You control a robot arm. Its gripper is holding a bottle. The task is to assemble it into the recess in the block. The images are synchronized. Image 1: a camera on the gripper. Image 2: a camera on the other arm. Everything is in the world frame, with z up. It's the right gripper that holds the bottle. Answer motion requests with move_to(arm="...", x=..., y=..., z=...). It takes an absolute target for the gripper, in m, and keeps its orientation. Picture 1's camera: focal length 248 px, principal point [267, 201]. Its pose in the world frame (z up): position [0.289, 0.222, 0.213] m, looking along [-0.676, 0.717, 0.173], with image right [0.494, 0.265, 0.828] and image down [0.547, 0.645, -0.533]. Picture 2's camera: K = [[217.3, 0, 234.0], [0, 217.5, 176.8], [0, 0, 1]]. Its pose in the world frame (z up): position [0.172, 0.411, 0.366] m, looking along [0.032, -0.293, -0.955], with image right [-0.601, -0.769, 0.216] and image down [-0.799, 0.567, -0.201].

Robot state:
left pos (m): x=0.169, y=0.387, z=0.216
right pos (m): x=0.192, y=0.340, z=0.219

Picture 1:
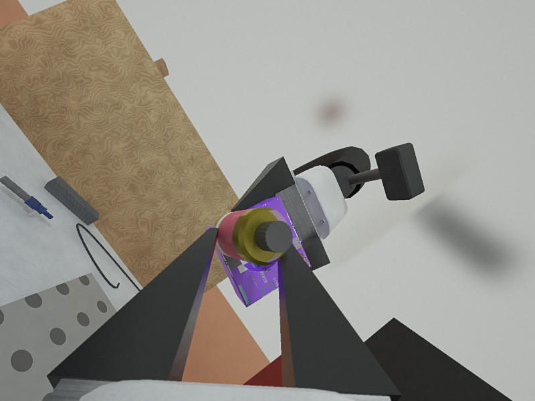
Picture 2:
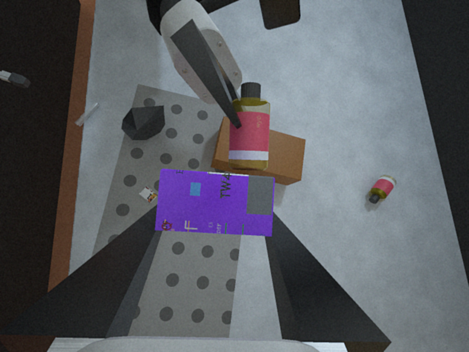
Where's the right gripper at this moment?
x=0.192, y=0.340, z=0.219

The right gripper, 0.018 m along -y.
move_to(arm="right", x=0.192, y=0.322, z=0.219)
